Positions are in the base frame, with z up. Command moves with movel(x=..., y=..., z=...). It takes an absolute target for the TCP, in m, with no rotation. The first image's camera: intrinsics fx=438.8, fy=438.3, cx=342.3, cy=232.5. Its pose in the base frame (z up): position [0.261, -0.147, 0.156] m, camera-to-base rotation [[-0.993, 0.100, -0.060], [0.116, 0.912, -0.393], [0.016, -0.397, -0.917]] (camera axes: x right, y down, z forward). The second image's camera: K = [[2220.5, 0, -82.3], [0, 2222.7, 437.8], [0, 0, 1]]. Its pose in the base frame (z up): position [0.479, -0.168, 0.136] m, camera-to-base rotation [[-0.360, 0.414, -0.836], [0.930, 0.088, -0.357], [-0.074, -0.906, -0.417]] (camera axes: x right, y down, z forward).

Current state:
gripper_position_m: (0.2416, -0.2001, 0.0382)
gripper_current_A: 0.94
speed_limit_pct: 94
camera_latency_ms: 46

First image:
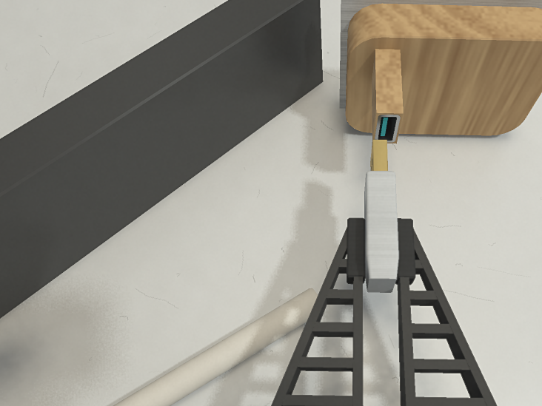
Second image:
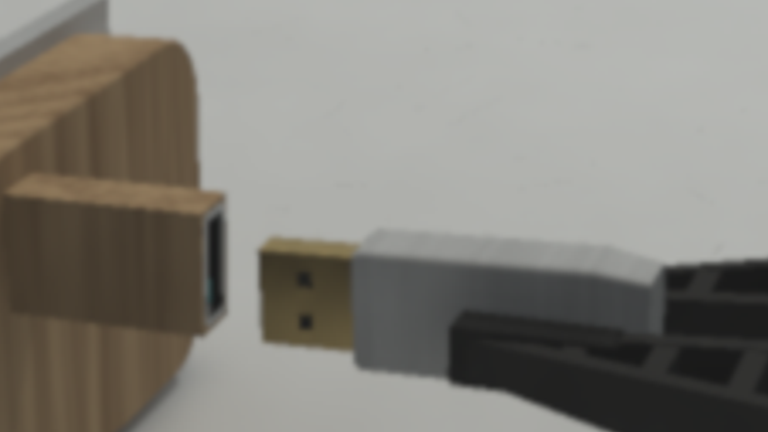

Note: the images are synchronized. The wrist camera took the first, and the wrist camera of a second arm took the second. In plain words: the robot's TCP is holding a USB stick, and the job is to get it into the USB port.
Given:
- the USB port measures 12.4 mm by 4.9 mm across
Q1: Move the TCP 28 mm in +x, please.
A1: movel(x=0.2696, y=-0.2001, z=0.0382)
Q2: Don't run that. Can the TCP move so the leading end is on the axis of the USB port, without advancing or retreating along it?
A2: movel(x=0.2388, y=-0.1997, z=0.0395)
